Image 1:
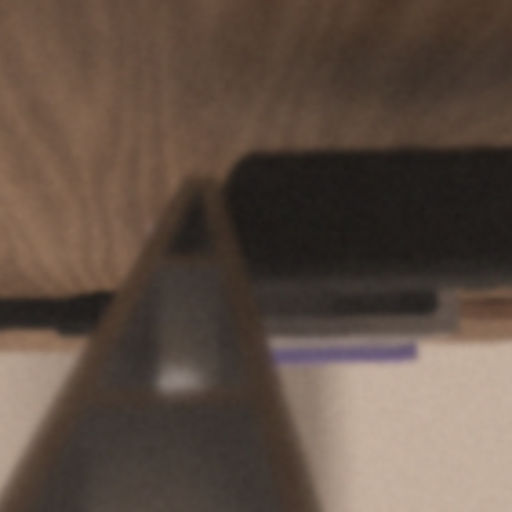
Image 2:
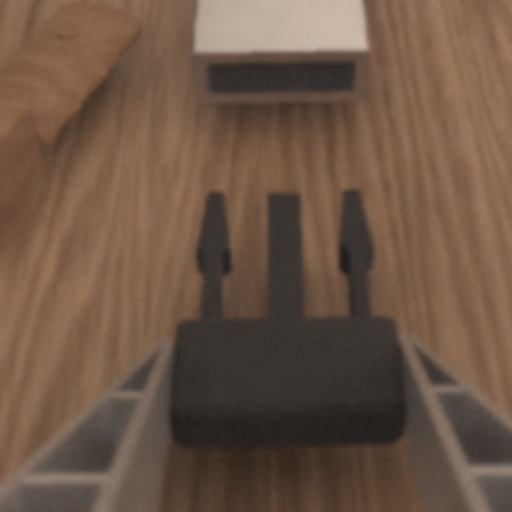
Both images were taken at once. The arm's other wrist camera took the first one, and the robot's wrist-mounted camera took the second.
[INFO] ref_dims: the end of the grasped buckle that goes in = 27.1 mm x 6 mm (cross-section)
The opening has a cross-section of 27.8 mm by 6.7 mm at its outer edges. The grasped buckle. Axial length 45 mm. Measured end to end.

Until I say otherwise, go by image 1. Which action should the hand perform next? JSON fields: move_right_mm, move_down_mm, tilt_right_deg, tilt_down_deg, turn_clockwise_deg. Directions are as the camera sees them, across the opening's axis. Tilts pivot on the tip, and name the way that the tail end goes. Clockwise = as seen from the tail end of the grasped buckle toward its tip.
{"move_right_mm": 0.1, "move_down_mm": 0.0, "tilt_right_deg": 0, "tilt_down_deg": 0, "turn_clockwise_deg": 0}
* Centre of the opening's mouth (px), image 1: (317, 288)
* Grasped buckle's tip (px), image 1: (360, 262)
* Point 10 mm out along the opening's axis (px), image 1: (328, 282)
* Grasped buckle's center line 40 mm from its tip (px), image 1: (439, 217)
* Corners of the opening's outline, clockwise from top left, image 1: (196, 261), (436, 256), (439, 314), (198, 319)
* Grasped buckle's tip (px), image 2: (284, 204)
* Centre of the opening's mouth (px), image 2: (280, 77)
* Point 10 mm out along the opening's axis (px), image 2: (281, 109)
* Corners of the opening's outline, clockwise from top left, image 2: (204, 63), (356, 60), (355, 91), (207, 94)
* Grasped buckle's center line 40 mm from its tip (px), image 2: (287, 399)
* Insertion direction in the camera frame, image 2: [-0.02, -0.71, 0.70]
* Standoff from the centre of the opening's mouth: 35.7 mm
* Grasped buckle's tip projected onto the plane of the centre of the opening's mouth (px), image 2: (281, 77)
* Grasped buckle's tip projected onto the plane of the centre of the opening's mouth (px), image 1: (316, 288)
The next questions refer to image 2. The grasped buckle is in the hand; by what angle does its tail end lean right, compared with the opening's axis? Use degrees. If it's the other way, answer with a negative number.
0
